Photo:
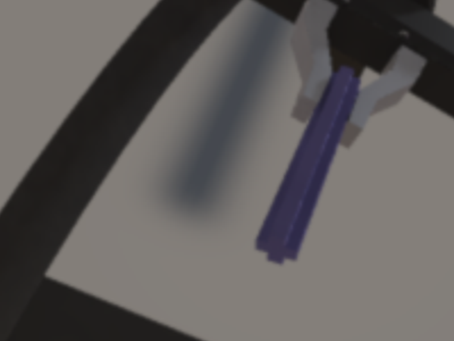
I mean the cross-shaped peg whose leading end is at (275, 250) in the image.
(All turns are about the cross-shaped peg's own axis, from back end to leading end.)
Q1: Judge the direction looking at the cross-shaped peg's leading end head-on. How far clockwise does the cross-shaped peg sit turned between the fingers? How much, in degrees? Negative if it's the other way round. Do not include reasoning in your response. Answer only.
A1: -19.4
